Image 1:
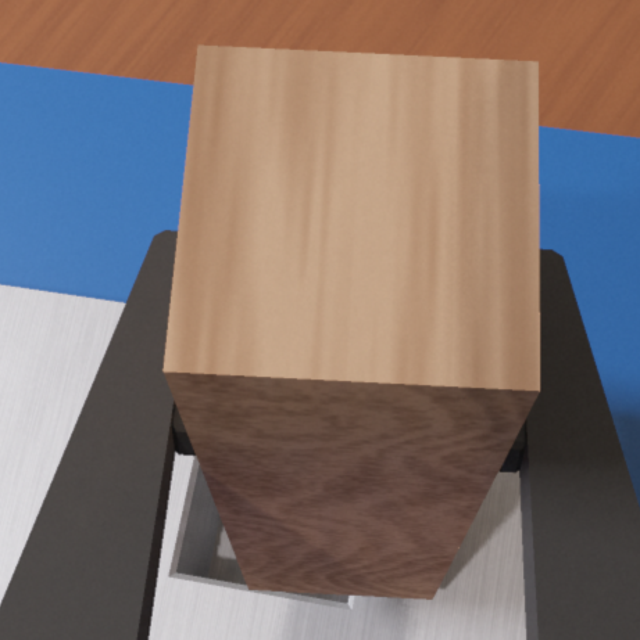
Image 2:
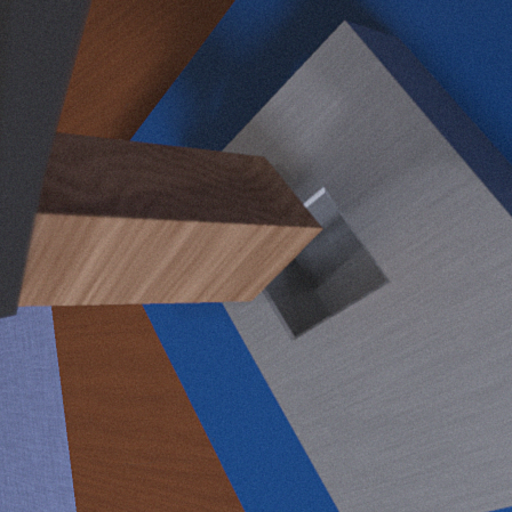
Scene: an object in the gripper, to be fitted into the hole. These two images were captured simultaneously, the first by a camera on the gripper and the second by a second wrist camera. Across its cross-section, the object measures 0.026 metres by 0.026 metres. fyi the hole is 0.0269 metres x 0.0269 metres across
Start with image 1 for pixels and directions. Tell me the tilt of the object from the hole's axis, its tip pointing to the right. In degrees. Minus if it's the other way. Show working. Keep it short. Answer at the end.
Tip at (345, 503)
50 mm back along its center line: (349, 412)
If it were straight, that would be at (295, 436)
The difference has a component of 53.9 px to the right
At about 8.98 px/mm, that's 53.9 / 8.98 = 6.0 mm
Its back end leans asin(6.0 / 50) = 7° that way, so its tip points to the left
So: -7
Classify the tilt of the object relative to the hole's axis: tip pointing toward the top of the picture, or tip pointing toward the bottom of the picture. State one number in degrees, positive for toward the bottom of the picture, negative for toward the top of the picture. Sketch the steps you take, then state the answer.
Tip at (345, 503)
50 mm back along its center line: (349, 412)
If it were straight, that would be at (295, 436)
The difference has a component of 22.8 px toward the top of the picture
At about 8.94 px/mm, that's 22.8 / 8.94 = 2.6 mm
Its back end leans asin(2.6 / 50) = 3° that way, so its tip points toward the bottom of the picture
So: 3
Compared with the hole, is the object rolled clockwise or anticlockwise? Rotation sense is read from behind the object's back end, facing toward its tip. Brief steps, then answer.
Across its tip, its midline runs from (255, 498) to (434, 507)
Matched to the hole, that would run from (257, 486) to (433, 519)
So it's rolled about 8° anticlockwise
So: Anticlockwise
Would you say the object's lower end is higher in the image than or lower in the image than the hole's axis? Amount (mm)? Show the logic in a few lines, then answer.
Tip at (345, 503), hole at (277, 499)
Gap along the axis ≈ 11.3 mm
Pushed straight in, it lands at (353, 514)
Its miss has a component of 16.2 px toward the bottom of the picture
Scale that way ≈ 6.58 px/mm
Offset = 16.2 / 6.58 = 2.5 mm
So: Lower, 2.5 mm
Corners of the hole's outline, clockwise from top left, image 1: (211, 401), (377, 427), (347, 603), (174, 572)
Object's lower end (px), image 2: (257, 230)
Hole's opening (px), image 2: (307, 267)
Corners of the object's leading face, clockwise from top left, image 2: (264, 156), (323, 228), (251, 301), (205, 231)
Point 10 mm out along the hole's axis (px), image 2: (283, 269)
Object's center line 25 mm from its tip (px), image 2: (181, 226)
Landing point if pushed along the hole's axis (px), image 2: (284, 230)
